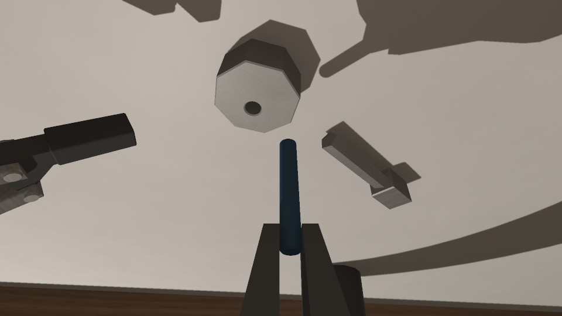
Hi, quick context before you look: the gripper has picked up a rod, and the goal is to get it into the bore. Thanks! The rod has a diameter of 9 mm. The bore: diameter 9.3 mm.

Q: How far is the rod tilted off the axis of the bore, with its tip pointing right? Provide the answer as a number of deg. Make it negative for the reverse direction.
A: -4
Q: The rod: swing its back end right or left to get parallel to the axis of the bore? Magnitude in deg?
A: 4 degrees left
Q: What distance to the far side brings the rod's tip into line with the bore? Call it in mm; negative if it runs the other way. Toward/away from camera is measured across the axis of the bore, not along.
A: -4.4
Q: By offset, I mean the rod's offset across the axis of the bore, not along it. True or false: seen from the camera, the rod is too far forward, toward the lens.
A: False
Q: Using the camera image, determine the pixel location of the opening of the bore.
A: (253, 108)
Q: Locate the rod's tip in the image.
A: (287, 143)
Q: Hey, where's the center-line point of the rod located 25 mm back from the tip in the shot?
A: (289, 181)
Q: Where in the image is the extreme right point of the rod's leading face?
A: (294, 144)
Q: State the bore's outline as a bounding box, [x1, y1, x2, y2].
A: [244, 102, 261, 115]
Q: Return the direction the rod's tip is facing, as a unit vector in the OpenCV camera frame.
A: [0.00, -0.77, 0.64]
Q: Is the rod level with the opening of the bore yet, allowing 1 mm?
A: no
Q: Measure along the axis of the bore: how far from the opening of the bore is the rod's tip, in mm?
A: 19.1 mm
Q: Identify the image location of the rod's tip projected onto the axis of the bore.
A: (248, 132)
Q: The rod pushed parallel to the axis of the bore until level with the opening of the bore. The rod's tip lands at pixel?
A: (289, 119)
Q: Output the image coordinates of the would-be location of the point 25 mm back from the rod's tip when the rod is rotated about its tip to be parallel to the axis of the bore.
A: (285, 181)
